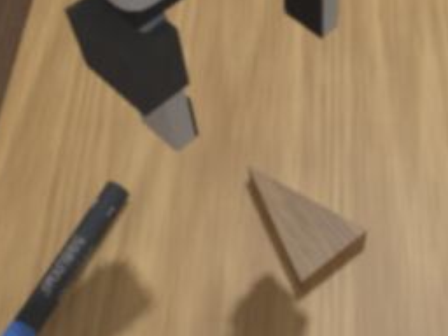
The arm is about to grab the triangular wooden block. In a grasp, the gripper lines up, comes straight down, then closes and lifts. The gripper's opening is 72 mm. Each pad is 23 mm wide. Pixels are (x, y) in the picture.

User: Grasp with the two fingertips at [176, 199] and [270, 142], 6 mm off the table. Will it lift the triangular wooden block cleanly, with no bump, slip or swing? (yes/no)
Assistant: no
